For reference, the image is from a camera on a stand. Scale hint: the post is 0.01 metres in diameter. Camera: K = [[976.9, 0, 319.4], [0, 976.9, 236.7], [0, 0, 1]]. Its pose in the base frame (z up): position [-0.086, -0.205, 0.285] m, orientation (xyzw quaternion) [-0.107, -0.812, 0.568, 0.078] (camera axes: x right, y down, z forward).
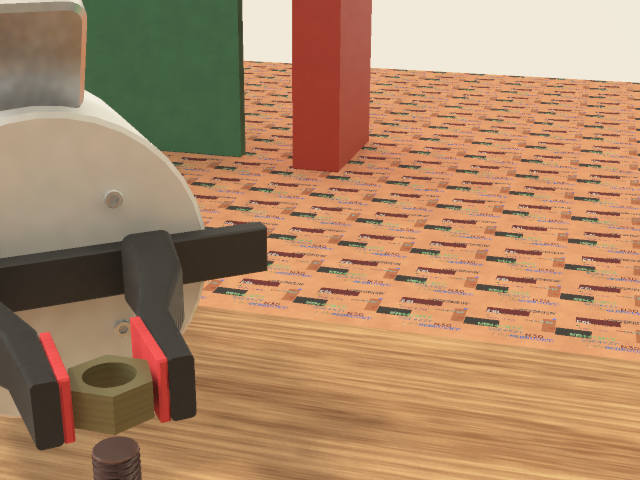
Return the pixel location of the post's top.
(115, 448)

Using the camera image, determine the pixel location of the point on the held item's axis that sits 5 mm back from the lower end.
(110, 390)

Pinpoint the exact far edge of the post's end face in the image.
(114, 436)

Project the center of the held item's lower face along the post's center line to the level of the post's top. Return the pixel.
(115, 450)

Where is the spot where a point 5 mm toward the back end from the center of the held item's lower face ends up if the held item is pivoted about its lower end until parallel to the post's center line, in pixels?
(110, 390)

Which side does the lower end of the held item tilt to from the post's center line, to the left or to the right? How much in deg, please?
0 degrees

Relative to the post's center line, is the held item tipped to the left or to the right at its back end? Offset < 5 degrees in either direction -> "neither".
neither

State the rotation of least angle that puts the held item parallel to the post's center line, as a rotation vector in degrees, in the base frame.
[0, 0, 0]

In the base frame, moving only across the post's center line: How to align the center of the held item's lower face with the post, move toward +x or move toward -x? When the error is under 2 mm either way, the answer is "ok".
ok

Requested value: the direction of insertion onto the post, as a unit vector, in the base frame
[0.00, 0.00, -1.00]
